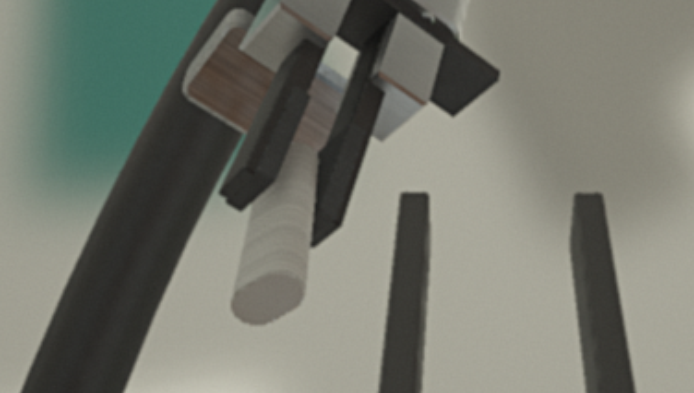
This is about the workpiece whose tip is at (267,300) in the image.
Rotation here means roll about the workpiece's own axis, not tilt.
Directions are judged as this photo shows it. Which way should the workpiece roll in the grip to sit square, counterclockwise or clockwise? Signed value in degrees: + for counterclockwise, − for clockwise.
+20
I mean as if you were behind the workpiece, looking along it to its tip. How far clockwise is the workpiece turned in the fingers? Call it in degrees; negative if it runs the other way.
-20
